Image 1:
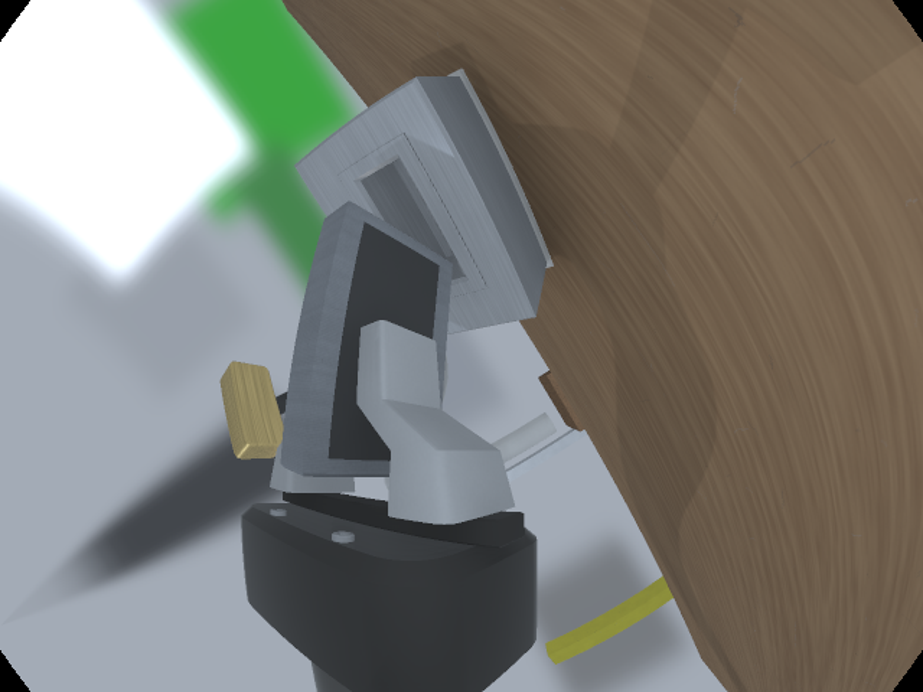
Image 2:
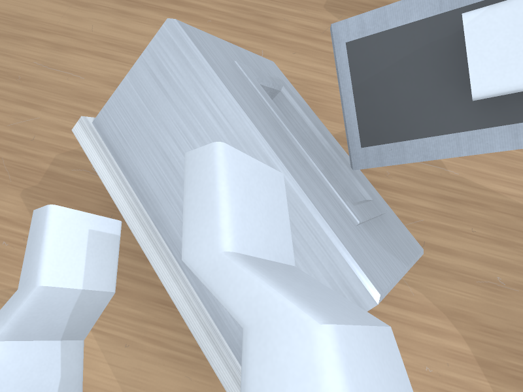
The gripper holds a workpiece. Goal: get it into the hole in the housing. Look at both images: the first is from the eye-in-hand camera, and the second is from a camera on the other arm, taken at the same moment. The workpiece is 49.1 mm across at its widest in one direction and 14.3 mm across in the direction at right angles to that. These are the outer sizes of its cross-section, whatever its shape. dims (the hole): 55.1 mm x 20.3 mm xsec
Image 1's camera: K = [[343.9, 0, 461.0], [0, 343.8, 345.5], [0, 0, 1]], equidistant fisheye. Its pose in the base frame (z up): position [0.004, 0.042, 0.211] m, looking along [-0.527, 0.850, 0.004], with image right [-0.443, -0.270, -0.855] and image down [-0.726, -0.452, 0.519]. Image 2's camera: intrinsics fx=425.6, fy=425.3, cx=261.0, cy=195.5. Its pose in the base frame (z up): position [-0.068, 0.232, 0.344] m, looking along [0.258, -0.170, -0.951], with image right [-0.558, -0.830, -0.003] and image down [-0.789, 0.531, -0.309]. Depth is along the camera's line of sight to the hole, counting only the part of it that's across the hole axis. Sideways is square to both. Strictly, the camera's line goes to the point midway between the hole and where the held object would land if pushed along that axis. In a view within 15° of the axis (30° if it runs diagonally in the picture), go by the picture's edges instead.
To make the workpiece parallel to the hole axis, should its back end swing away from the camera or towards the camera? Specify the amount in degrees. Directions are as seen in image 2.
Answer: 15° away
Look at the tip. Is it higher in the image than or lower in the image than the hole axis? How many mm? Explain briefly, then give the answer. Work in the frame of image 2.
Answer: Tip at [347, 99], hole at [314, 138]
Gap along the axis ≈ 17.3 mm
Pushed straight in, it lands at [312, 132]
Its miss has a component of 6.3 px up in the image
Scale that way ≈ 2.74 px/mm
Offset = 6.3 / 2.74 = 2.3 mm
Answer: 2.3 mm higher
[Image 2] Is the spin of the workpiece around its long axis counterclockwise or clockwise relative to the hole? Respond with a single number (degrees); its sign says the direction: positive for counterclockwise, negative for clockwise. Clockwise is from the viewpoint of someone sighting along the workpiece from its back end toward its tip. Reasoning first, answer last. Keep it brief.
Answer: Across its tip, its midline runs from [337, 31] to [357, 165]
Matched to the hole, that would run from [339, 32] to [355, 165]
So it's rolled about 5° counterclockwise
Answer: 5
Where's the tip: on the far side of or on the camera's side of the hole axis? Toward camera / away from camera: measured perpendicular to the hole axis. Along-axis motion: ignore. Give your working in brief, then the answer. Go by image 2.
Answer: Image 2: tip at [347, 99], hole at [314, 138]
Image 1: tip at [393, 239], hole at [411, 229]
Let g be the gap along the axis, d the offset away from image 2's camera, and s the offset downward in image 2
s ≈ -2.3 mm
In image 2 it looks 17.6 mm out along the axis: 0.97 g + 0.26 d = 17.6
In image 1 it looks 6.9 mm out along the axis: 0.58 g - 0.82 d + 0.02 s = 6.9
Solving: g = 17.2 mm, d = 3.7 mm
Answer: Far side
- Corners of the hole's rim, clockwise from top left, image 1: [358, 182], [396, 159], [463, 278], [424, 290]
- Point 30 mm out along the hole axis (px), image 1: [375, 267]
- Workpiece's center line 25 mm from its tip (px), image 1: [382, 304]
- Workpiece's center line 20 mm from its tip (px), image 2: [404, 86]
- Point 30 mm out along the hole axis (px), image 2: [379, 78]
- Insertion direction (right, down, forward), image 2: [-0.67, 0.61, 0.43]
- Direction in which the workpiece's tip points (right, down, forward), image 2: [-0.83, 0.09, 0.55]
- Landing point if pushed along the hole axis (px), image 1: [412, 220]
